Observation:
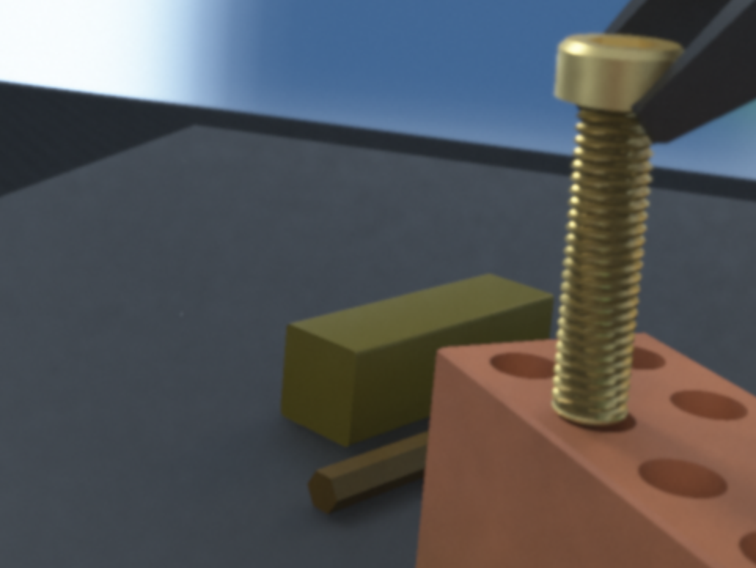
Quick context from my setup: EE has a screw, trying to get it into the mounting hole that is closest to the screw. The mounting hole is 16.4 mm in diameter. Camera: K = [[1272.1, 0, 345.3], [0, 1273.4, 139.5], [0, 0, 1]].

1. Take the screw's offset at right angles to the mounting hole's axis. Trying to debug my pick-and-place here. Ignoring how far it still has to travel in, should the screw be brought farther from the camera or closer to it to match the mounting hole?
Closer
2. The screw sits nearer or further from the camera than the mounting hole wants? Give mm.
Further, 1.4 mm.
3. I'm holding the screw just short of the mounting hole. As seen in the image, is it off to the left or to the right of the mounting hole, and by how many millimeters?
To the left, 1.6 mm
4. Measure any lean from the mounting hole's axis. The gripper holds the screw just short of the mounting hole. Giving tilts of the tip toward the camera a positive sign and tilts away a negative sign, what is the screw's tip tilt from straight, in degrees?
-2°
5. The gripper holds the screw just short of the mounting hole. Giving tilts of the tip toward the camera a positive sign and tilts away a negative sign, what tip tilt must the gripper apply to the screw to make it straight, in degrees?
+2°
